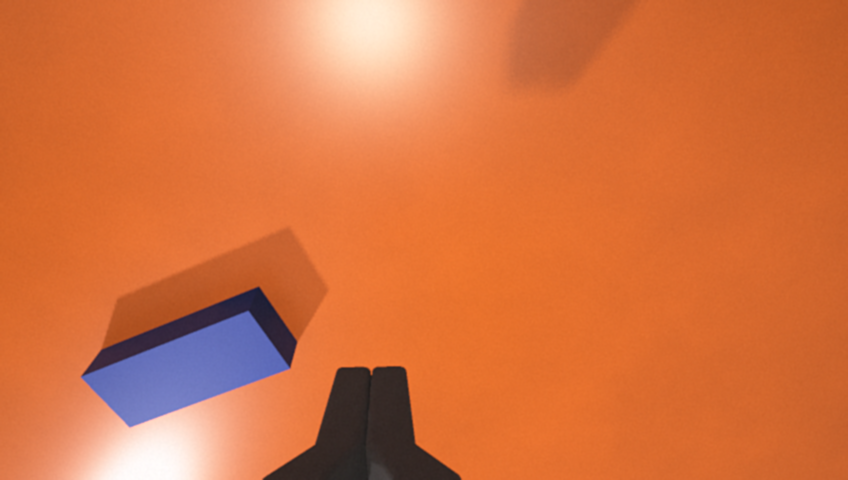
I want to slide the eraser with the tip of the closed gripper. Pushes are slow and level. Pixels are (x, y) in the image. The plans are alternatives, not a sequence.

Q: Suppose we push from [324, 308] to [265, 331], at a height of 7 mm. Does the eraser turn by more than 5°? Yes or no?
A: No

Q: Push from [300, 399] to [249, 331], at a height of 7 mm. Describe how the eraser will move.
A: It slides, and turns counterclockwise by about 35° (seen from above).

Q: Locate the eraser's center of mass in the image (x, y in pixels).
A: [192, 358]

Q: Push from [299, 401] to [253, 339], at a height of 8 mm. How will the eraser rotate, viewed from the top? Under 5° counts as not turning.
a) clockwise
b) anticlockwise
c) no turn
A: b

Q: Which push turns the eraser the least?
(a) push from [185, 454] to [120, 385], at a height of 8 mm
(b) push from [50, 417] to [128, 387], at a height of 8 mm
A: (b)

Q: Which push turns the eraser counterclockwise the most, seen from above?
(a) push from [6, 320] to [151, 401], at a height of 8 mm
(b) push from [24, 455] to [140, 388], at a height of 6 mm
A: (a)

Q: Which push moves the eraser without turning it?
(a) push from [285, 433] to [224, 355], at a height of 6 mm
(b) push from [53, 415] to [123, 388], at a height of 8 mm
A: (b)

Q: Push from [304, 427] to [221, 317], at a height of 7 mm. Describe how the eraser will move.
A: It slides, and turns counterclockwise by about 45° (seen from above).

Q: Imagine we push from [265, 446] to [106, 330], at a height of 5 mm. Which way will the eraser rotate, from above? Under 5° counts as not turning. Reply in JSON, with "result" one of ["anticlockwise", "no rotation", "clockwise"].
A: {"result": "clockwise"}

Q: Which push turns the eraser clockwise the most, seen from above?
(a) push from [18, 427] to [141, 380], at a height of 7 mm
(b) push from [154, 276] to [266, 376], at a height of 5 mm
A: (b)

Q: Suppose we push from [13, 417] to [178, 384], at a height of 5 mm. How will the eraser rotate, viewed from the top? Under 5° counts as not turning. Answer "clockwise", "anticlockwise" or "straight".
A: anticlockwise

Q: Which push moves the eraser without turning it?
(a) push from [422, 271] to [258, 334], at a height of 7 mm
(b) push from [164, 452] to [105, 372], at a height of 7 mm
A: (a)
